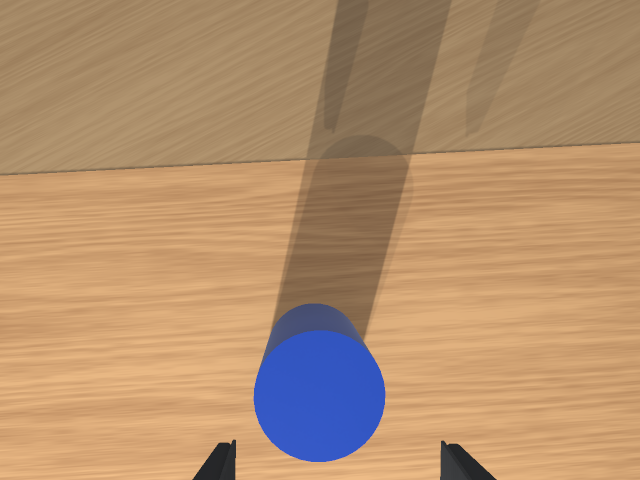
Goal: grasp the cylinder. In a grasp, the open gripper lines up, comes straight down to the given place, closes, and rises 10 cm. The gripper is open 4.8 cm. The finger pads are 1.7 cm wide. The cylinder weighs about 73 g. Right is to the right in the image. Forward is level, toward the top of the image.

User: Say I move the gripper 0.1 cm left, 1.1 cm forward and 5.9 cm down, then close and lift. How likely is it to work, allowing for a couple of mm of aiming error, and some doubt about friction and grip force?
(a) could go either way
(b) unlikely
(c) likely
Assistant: c

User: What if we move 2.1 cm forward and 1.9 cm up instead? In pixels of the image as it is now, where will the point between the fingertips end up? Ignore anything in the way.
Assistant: (345, 413)

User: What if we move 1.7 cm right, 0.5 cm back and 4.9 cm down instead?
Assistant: (378, 424)

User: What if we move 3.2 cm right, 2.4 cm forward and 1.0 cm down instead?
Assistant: (461, 360)

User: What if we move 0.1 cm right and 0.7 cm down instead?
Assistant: (339, 463)
